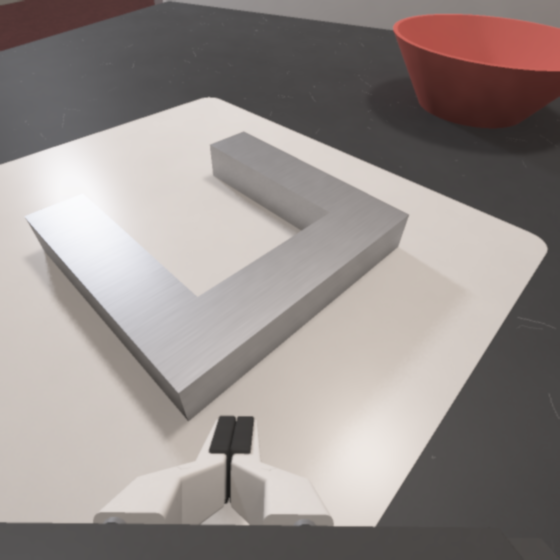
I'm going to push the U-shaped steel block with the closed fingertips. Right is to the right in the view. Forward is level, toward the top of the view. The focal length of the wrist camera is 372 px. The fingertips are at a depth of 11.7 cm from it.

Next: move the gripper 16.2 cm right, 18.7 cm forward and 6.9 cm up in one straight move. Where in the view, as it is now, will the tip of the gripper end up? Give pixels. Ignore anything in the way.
(558, 40)

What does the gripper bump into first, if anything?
Nothing

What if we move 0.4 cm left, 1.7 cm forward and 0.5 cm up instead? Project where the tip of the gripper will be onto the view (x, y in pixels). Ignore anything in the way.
(228, 382)
